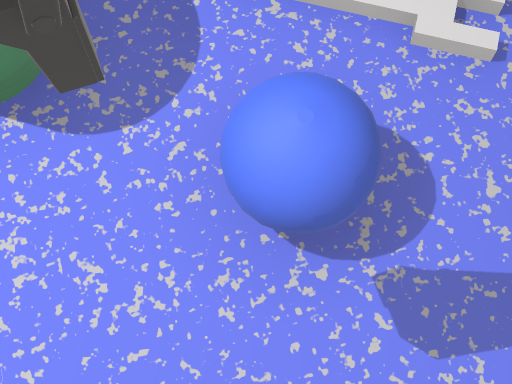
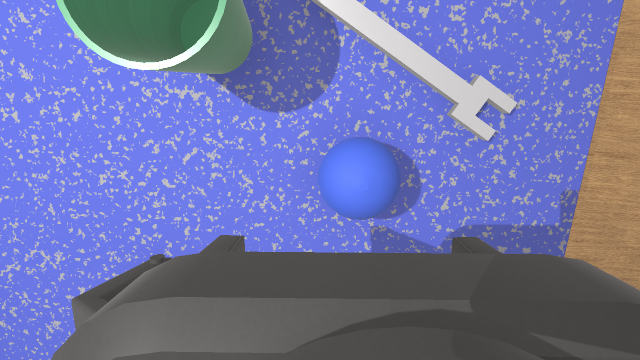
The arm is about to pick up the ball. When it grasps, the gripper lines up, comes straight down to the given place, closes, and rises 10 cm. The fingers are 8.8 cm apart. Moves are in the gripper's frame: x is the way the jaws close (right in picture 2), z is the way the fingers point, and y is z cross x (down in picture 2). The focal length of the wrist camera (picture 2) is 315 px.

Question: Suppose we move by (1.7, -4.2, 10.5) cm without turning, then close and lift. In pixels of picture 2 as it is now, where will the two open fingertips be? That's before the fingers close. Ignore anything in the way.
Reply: (301, 137) and (422, 137)

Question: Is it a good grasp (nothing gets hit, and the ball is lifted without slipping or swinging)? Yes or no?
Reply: No

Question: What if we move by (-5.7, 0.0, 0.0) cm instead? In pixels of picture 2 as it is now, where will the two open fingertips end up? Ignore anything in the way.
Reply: (114, 247) and (317, 248)

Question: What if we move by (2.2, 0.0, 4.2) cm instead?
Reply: (302, 218) and (460, 219)
